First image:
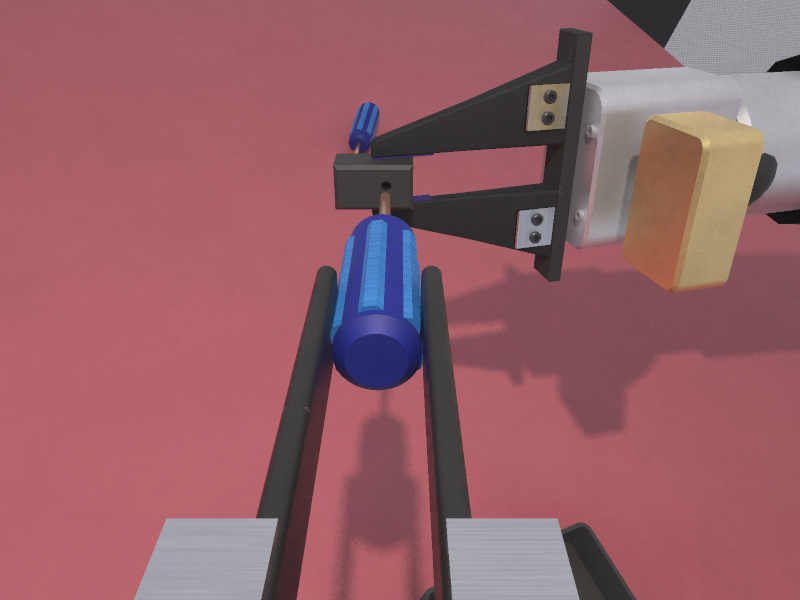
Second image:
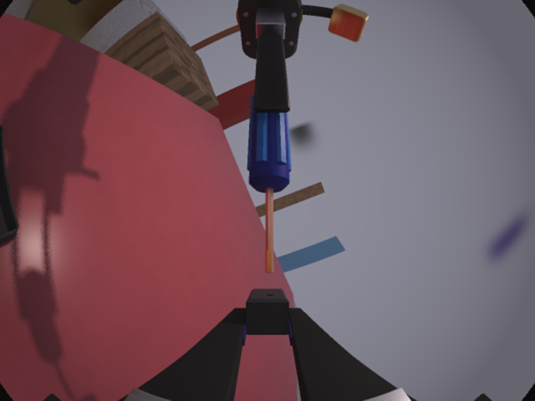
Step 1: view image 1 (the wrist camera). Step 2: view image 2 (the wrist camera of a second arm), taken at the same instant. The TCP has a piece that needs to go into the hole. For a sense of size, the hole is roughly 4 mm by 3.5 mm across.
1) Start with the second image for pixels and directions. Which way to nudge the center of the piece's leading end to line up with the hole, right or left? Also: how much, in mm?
0.0 mm
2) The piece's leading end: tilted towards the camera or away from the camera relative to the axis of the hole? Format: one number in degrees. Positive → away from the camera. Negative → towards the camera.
0.0
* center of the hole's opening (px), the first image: [386, 186]
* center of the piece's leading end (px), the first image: [385, 196]
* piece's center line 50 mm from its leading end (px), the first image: [382, 256]
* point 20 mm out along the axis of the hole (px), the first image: [385, 206]
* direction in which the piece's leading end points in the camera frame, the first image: [0.00, -0.48, 0.88]
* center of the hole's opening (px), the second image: [269, 294]
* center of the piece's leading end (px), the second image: [269, 272]
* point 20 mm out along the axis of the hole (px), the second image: [269, 251]
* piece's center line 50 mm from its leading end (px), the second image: [269, 169]
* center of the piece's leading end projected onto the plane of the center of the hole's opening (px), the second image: [269, 294]
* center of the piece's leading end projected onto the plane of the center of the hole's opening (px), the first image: [386, 186]
